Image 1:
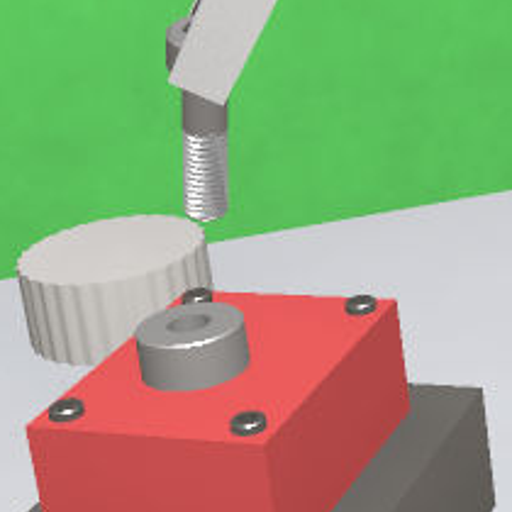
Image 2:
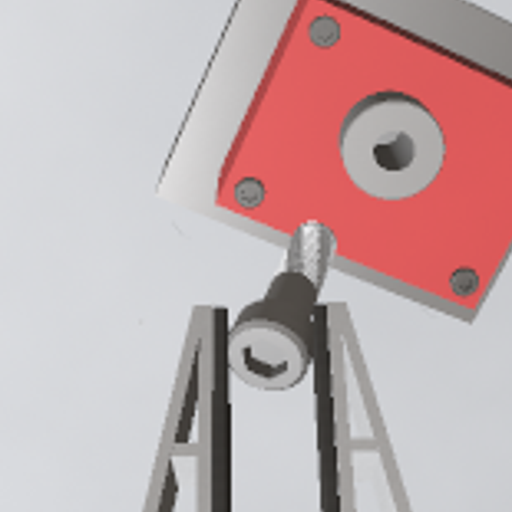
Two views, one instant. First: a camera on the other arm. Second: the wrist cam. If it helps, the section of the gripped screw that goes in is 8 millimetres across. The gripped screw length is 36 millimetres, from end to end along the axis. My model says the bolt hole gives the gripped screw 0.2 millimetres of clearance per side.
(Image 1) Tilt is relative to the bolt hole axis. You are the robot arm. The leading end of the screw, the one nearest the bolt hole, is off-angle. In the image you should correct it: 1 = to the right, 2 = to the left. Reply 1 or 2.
1
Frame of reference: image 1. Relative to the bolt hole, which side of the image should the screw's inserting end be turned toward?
Right
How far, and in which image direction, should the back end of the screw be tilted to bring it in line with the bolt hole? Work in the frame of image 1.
6.5° to the left
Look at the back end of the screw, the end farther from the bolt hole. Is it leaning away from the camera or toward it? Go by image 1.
Toward it
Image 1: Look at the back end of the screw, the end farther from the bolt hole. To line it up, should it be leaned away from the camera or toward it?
Away
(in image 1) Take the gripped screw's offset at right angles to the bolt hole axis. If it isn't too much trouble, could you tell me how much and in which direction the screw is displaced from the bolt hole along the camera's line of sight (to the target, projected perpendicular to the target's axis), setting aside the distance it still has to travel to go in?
18.1 mm toward the camera
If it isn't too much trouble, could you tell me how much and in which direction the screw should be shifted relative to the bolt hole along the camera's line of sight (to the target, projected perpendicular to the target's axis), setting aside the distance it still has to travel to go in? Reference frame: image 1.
18.1 mm away from the camera
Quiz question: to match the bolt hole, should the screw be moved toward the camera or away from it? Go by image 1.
Away from it
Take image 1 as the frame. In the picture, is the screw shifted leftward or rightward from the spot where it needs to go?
It's shifted rightward.
